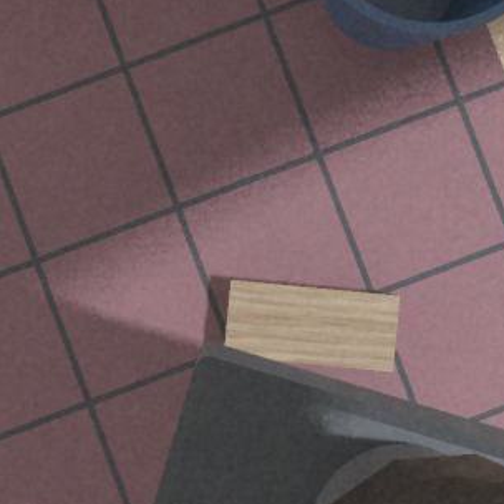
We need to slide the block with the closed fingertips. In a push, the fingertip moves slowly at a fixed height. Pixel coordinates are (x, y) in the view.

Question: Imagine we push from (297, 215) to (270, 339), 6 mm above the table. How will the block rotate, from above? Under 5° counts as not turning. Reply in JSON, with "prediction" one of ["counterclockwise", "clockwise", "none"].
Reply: {"prediction": "counterclockwise"}
